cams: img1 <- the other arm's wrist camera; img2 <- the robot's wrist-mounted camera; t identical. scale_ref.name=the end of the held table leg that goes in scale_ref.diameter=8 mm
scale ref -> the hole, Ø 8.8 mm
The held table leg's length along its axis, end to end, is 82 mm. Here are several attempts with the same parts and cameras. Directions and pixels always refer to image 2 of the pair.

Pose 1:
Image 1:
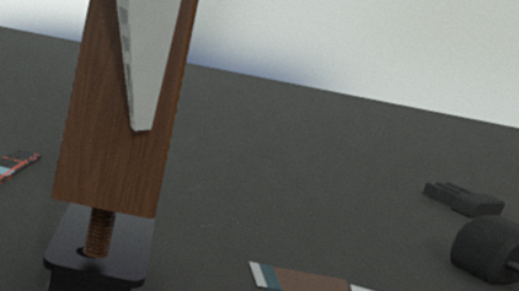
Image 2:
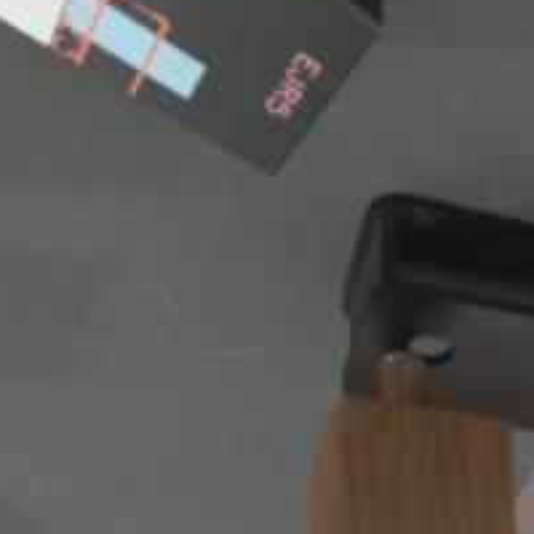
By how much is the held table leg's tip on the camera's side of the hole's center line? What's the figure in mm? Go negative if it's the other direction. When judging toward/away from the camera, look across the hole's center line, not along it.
-0.6
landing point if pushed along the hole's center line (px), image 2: (401, 354)

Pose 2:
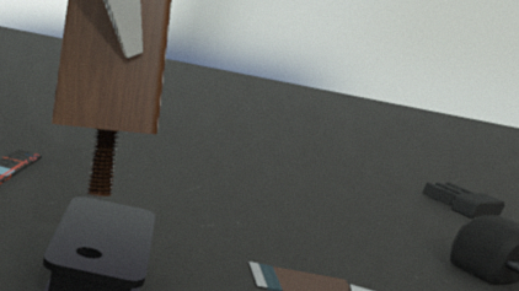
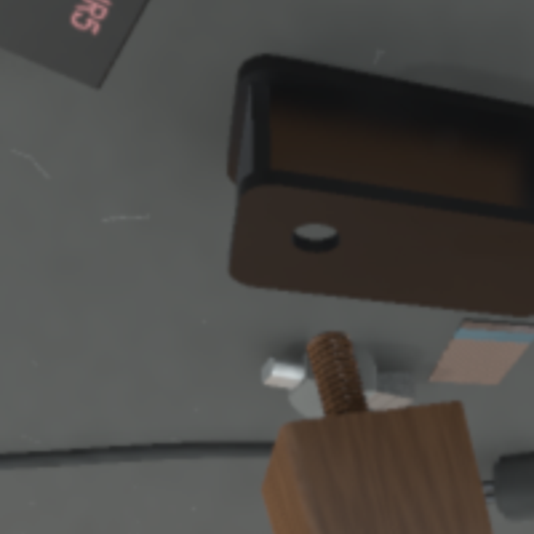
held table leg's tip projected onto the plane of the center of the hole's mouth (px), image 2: (325, 238)

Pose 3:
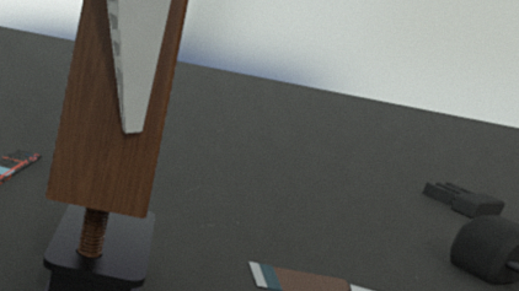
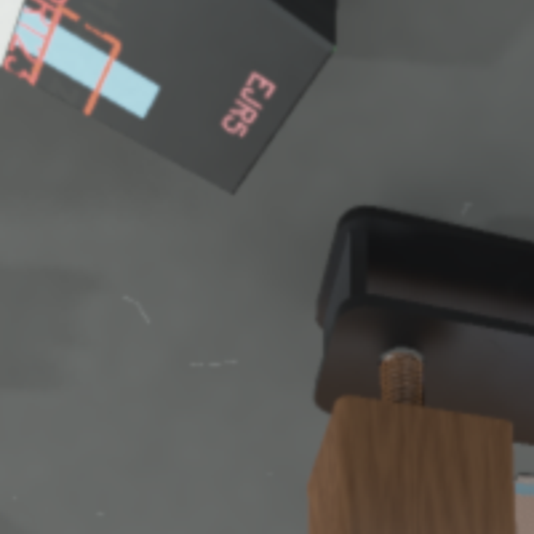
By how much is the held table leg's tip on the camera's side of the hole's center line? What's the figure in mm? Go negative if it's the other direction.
0.0
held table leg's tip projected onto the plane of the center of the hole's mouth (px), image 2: (402, 364)
